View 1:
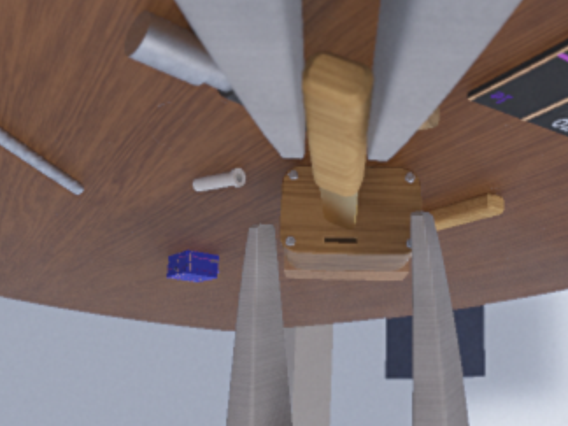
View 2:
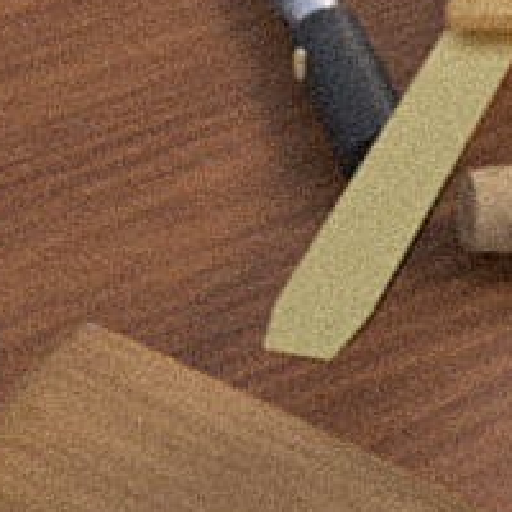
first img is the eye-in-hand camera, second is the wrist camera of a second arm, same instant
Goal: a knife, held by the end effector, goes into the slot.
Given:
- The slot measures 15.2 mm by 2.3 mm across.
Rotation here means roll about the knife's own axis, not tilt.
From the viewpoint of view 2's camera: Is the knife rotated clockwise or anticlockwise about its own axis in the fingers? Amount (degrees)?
21 degrees anticlockwise

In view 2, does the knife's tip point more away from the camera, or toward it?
Toward

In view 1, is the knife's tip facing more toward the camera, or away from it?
Away
